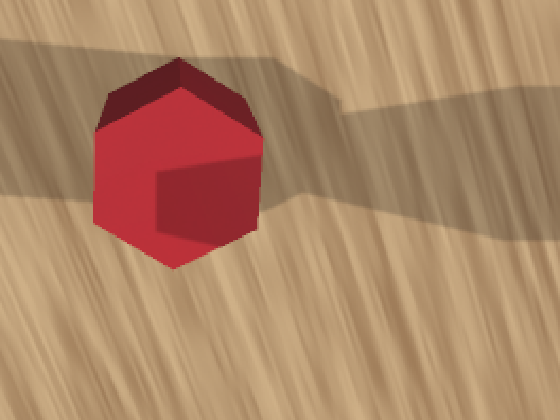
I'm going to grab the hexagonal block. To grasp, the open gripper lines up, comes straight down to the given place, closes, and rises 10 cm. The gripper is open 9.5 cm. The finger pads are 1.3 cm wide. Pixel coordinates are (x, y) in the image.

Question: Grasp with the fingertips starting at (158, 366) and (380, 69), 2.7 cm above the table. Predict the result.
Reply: A finger catches its edge, and pushes it aside.
